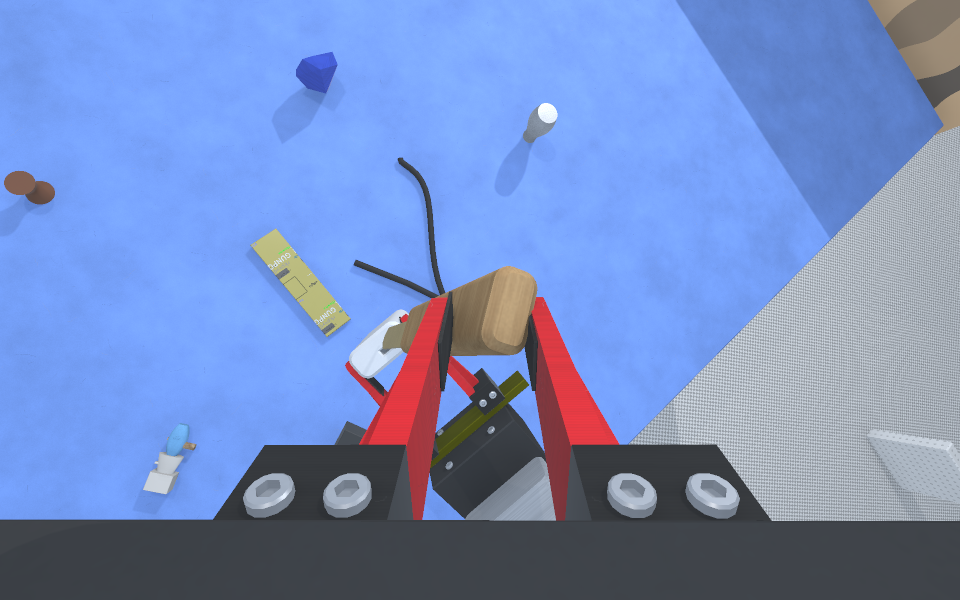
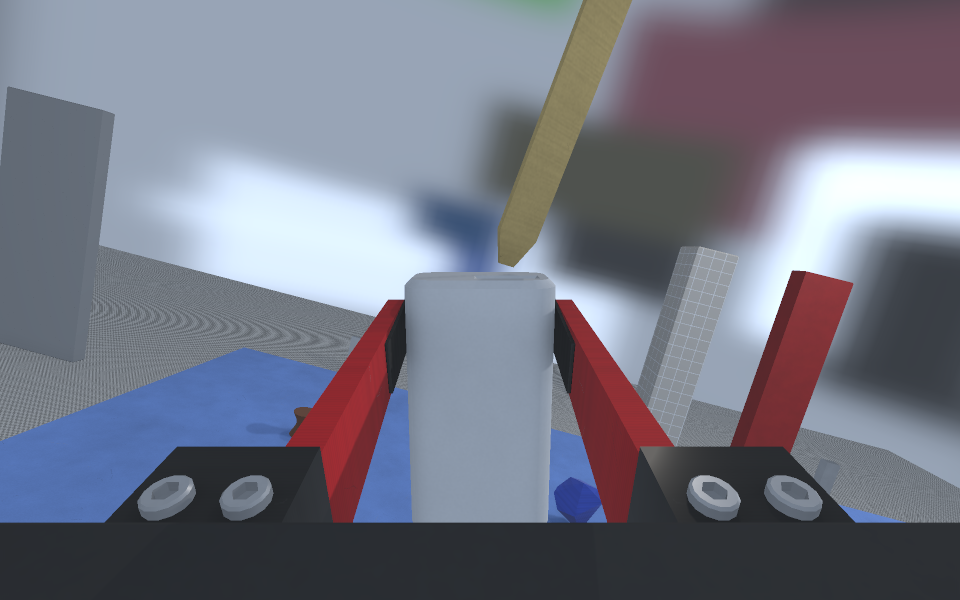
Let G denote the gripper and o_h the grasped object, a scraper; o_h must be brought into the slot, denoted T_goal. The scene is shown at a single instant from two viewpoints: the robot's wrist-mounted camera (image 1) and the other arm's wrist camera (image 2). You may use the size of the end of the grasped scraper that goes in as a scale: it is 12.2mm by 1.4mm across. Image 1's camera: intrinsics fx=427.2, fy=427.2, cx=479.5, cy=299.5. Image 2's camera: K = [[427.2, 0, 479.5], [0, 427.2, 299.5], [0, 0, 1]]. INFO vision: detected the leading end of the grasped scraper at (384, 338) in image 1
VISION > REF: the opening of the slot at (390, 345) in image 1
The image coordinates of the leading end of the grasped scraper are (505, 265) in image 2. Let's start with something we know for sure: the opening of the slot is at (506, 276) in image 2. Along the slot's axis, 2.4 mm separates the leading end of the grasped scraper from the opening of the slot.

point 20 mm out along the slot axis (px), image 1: (387, 352)
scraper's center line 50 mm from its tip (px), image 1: (403, 334)
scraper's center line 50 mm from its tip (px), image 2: (582, 67)
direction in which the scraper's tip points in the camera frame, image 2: [-0.35, 0.92, 0.20]
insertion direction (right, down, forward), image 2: [0.00, 0.98, 0.18]
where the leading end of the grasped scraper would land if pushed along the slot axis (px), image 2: (505, 274)
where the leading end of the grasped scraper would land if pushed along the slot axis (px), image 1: (384, 338)
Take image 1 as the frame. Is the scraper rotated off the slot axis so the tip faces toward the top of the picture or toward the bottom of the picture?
down
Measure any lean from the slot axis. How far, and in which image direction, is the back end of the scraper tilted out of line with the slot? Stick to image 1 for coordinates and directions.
17° to the right
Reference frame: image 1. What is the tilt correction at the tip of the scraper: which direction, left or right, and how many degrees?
Right, 17°
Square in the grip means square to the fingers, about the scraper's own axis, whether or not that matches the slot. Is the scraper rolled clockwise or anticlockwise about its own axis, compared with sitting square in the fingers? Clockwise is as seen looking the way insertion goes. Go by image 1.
clockwise
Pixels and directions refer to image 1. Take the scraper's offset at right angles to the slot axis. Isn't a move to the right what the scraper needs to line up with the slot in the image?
Yes
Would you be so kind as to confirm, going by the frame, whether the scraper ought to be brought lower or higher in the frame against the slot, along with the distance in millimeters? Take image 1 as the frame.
Lower, 4 mm
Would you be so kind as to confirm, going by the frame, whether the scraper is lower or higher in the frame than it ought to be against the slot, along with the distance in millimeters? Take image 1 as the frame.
Higher, 4 mm
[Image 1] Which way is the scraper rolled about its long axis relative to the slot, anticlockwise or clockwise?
anticlockwise
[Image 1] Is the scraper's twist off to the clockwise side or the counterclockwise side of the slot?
counterclockwise
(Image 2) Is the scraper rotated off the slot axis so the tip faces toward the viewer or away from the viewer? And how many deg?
0°
